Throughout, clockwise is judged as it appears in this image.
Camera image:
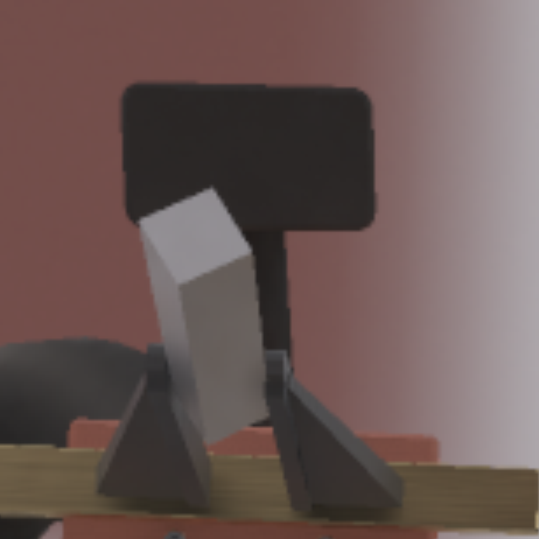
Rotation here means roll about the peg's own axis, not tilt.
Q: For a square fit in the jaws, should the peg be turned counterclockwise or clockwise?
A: clockwise

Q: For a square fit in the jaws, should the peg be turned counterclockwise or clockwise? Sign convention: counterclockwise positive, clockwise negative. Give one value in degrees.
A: -32
